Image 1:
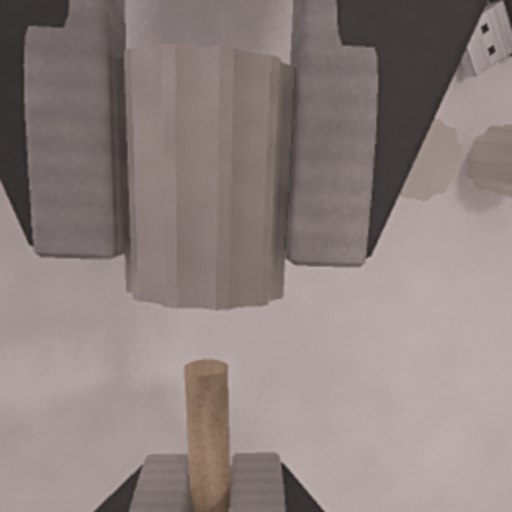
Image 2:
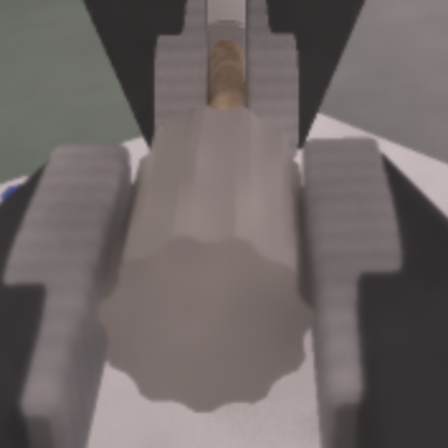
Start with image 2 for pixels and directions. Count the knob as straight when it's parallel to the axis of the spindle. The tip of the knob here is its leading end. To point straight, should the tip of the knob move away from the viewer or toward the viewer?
away

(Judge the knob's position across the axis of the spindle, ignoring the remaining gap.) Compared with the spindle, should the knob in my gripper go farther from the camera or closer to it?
It should go farther from the camera.

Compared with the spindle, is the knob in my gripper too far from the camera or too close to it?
It's too close to the camera.

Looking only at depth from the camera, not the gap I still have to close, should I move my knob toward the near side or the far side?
Toward the far side.

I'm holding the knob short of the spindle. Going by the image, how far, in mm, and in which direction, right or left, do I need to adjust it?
0.9 mm, right

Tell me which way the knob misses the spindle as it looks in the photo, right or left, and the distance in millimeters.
Left, 0.9 millimeters

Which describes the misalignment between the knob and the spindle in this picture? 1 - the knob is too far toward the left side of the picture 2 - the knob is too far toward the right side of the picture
1

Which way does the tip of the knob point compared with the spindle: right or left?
Right

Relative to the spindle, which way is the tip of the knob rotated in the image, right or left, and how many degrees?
Right, 2 degrees

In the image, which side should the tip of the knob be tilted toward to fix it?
Left
